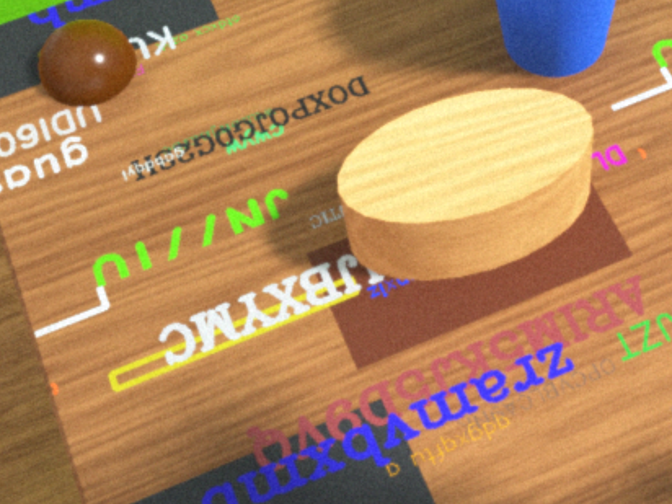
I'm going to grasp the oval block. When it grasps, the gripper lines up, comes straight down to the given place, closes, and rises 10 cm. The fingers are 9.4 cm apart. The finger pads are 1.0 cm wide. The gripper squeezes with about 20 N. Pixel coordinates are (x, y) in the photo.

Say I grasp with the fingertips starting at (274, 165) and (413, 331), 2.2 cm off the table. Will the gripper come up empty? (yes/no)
yes
